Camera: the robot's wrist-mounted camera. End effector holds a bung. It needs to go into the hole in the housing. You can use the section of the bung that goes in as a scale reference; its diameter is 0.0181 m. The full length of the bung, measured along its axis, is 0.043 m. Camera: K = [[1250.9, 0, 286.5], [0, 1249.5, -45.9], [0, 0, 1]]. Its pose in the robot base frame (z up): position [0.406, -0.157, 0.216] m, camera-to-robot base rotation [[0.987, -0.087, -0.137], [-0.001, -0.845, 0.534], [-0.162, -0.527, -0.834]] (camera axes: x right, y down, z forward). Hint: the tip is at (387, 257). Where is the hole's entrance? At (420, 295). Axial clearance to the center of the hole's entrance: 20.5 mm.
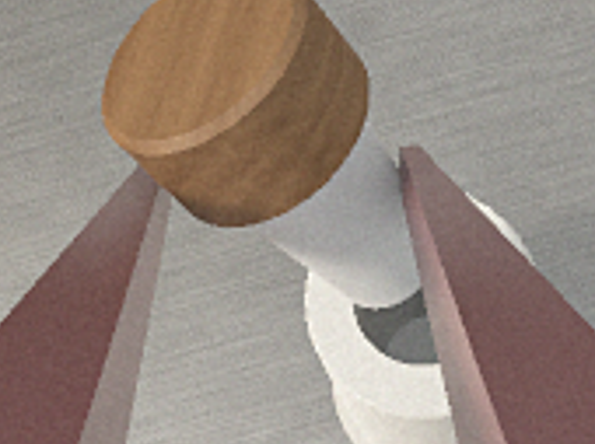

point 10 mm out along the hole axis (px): (415, 272)
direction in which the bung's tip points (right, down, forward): [0.51, 0.65, 0.57]
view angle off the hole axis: 17.2°
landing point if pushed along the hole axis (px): (401, 306)
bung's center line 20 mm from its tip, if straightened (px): (370, 198)
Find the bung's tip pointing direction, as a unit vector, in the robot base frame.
[0.37, -0.24, -0.90]
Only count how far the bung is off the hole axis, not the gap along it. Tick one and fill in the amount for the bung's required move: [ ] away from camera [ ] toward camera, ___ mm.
Away from camera, 1 mm
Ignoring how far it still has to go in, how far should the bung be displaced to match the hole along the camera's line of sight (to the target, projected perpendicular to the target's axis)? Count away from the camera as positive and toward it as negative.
+1 mm
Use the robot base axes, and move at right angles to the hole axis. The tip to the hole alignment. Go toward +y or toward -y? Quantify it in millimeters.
1 mm +y
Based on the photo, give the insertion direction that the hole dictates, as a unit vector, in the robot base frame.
[0.00, 0.00, -1.00]
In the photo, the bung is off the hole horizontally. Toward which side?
The left side
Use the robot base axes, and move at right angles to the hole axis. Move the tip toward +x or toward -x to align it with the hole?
+x
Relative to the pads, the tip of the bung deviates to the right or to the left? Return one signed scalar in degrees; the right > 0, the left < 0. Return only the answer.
29.9
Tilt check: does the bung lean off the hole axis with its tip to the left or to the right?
right
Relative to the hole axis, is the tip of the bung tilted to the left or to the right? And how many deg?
18.1° right
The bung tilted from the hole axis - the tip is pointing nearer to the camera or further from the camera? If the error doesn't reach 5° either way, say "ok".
nearer
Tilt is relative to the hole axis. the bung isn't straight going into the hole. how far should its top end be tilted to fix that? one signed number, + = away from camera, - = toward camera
-19.3°
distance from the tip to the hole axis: 3 mm
